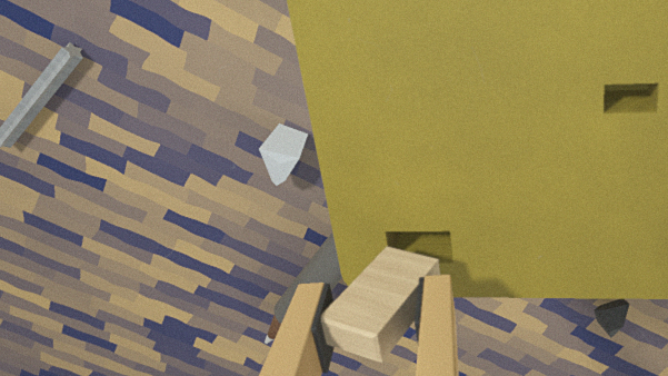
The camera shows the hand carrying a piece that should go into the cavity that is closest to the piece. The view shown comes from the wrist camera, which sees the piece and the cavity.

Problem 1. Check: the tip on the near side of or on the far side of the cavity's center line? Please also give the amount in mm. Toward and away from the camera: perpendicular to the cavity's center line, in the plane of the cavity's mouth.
far side, 1.0 mm

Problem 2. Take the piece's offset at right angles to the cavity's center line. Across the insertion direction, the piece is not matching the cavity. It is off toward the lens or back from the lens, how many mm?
Back from the lens, 1.0 mm.

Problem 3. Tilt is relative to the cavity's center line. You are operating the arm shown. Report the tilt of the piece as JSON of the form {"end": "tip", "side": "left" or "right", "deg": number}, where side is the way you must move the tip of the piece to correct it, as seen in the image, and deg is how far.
{"end": "tip", "side": "left", "deg": 19}

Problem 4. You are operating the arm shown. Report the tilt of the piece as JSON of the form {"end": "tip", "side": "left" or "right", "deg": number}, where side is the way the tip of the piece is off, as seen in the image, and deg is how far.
{"end": "tip", "side": "right", "deg": 19}

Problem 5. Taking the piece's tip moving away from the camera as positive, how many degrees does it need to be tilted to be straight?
8°

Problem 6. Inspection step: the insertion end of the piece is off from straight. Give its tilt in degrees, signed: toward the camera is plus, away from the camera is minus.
8°

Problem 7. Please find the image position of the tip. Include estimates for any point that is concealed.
(415, 264)

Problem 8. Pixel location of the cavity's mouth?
(419, 247)

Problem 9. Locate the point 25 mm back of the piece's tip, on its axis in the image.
(357, 331)

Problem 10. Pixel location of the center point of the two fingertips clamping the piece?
(378, 301)

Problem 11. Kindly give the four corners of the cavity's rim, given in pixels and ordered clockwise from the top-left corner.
(385, 231), (450, 231), (453, 262), (389, 262)

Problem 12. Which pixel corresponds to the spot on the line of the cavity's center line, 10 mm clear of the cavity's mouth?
(412, 271)

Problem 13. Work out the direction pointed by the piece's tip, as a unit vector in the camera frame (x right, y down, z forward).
[0.42, -0.43, 0.80]

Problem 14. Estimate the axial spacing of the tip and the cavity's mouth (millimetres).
5.7 mm

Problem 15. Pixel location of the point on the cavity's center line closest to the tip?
(415, 260)

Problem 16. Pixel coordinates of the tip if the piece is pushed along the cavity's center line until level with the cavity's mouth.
(419, 250)
